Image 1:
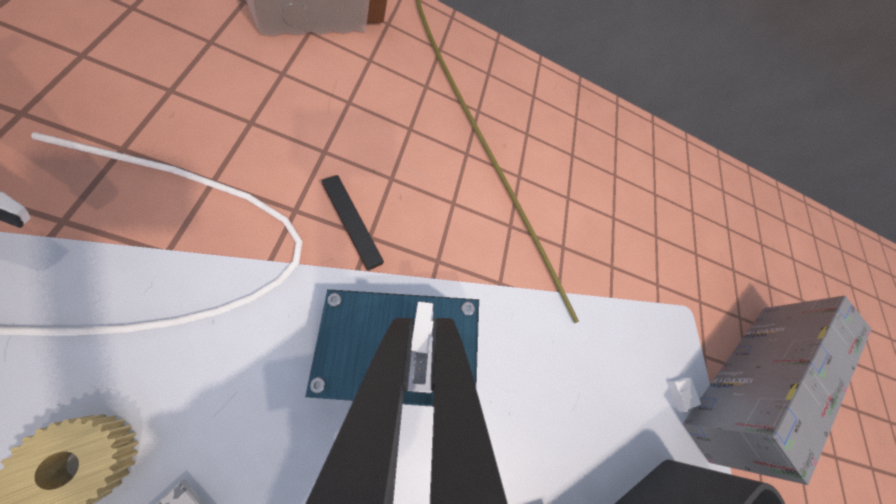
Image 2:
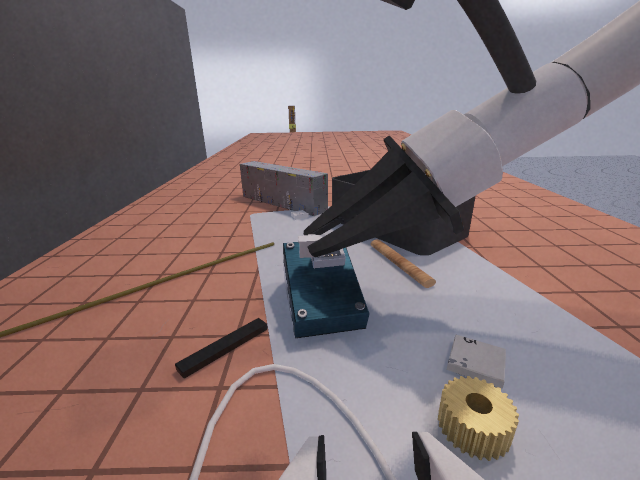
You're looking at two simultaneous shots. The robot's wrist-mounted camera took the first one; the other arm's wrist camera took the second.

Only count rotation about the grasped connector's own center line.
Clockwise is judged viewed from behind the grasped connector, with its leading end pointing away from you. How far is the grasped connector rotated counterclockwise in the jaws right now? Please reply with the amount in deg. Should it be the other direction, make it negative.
-7

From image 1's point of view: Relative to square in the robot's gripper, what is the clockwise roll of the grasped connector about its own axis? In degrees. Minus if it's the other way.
7

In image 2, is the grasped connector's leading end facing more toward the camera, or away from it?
away

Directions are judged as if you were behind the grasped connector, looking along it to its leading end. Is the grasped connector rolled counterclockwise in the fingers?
no

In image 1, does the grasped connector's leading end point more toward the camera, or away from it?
away

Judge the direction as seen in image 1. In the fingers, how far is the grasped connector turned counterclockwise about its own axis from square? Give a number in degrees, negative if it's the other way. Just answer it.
-7
